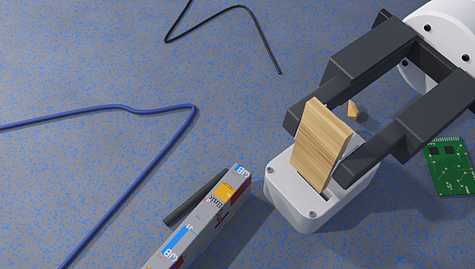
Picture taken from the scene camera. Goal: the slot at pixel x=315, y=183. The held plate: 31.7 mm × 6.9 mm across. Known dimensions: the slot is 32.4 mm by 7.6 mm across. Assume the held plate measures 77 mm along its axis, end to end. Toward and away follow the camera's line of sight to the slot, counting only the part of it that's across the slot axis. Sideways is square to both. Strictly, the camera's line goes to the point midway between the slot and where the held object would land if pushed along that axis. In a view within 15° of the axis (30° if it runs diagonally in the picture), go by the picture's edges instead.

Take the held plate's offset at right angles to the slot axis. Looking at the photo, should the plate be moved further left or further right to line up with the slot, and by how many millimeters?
Further right, 7.1 mm
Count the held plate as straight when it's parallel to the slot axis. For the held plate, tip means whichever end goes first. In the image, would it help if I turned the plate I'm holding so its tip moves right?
Yes
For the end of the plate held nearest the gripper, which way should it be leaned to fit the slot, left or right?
left
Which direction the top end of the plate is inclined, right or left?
It is inclined to the right.
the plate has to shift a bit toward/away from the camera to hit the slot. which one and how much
away, 6.0 mm
